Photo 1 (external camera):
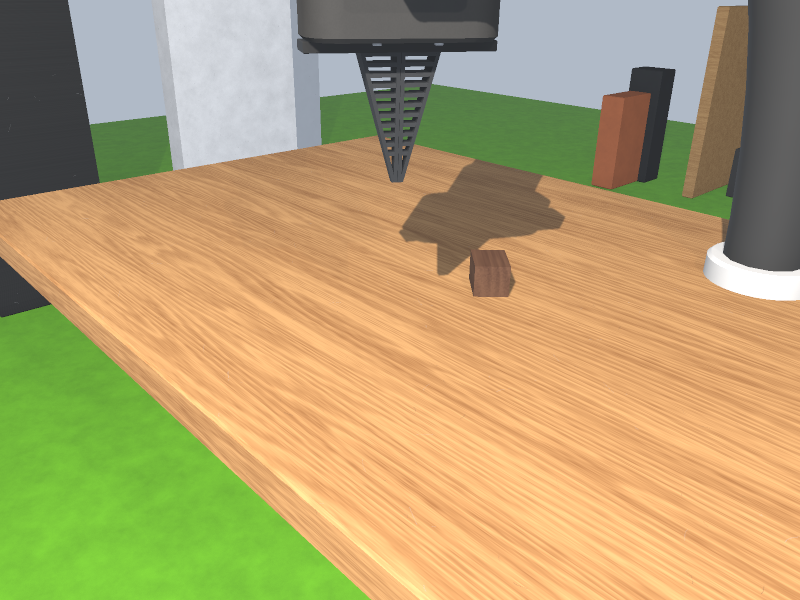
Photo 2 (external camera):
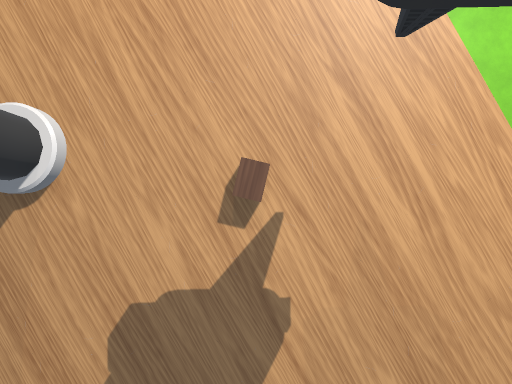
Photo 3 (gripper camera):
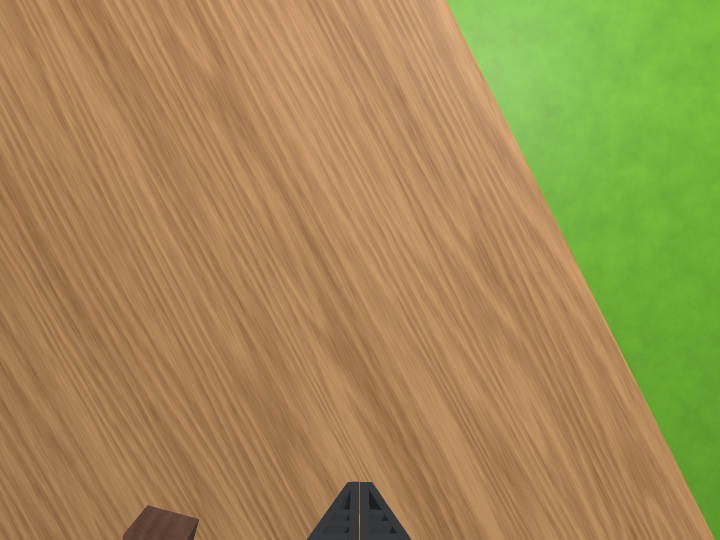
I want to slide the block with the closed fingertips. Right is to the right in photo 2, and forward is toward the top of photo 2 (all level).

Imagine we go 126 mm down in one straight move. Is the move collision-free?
No.
